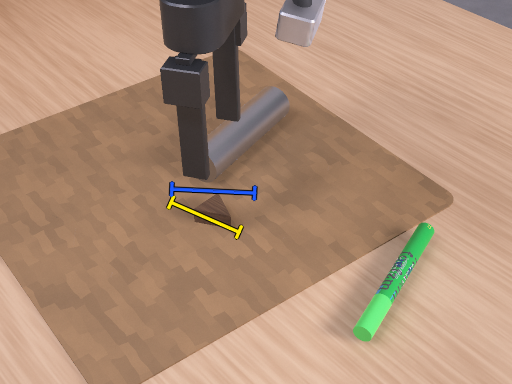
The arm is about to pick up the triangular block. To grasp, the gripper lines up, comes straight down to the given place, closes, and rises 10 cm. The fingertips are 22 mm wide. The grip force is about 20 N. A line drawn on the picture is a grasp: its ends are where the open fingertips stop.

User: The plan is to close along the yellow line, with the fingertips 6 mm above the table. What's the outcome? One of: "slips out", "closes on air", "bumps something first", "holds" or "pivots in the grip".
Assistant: holds
